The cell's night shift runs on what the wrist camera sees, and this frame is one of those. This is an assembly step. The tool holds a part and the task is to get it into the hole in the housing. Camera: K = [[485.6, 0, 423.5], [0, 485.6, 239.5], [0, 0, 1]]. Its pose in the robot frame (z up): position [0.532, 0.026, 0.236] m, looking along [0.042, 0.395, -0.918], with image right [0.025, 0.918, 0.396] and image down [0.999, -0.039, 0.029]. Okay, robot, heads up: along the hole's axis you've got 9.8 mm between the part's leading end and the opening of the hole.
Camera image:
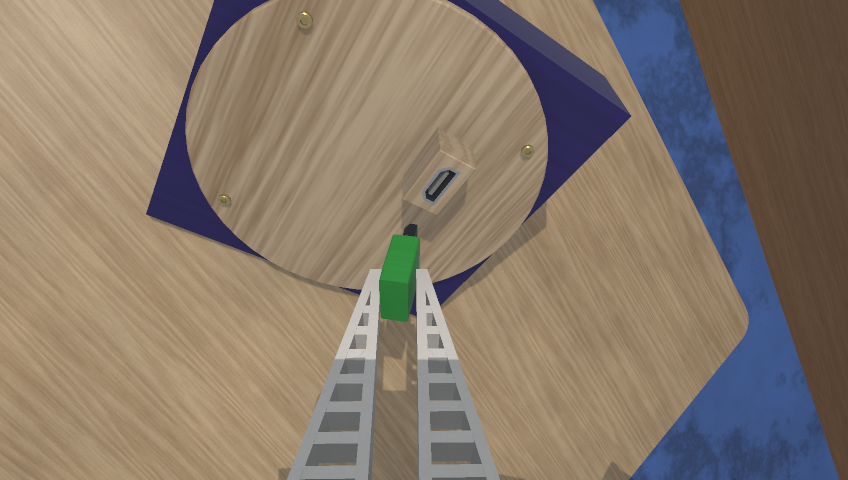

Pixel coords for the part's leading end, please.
(411, 238)
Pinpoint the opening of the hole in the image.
(438, 185)
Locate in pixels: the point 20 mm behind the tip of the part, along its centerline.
(400, 277)
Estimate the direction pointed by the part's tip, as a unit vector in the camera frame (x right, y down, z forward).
[0.16, -0.64, 0.75]
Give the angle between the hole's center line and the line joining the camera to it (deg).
37
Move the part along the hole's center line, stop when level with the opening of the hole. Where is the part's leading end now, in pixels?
(411, 220)
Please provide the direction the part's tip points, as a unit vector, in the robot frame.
[-0.61, 0.46, -0.65]
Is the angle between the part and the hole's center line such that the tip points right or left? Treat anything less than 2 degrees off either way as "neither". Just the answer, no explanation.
Right
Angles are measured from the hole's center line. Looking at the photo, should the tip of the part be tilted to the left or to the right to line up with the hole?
To the left.
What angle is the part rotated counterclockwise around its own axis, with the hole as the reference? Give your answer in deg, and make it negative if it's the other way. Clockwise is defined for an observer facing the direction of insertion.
+31
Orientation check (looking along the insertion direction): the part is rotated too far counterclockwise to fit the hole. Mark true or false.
True
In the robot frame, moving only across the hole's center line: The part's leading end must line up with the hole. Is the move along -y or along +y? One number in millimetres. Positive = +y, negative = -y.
+5.3
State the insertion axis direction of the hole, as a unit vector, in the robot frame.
[-0.65, 0.30, -0.70]
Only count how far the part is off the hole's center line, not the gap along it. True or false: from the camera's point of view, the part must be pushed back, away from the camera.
False
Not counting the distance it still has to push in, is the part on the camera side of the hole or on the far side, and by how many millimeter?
On the far side, 16.0 mm.
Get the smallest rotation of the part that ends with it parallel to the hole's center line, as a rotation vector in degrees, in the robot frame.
[-8, 0, 7]
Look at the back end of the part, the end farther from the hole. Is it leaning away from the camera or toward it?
Toward it
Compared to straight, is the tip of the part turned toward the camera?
No
